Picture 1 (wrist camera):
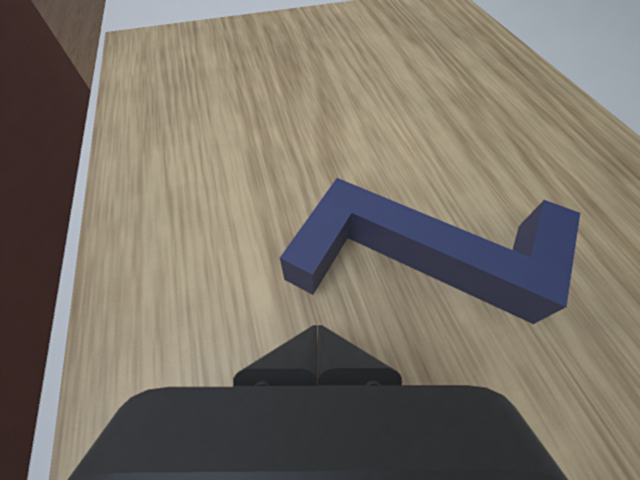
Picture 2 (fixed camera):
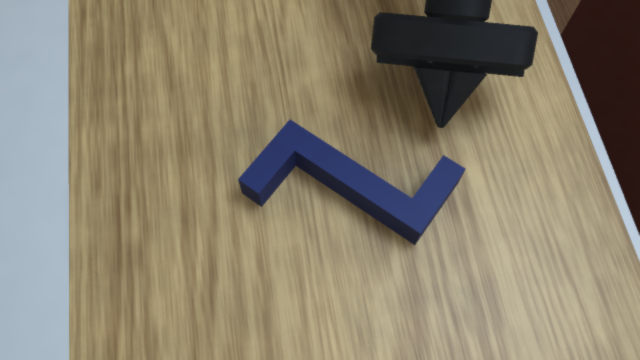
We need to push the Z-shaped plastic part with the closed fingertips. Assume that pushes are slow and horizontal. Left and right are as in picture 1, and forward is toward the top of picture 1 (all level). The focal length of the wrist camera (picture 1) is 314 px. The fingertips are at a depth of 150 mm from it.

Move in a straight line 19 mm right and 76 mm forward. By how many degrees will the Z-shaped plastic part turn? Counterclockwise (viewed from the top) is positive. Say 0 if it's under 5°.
-10
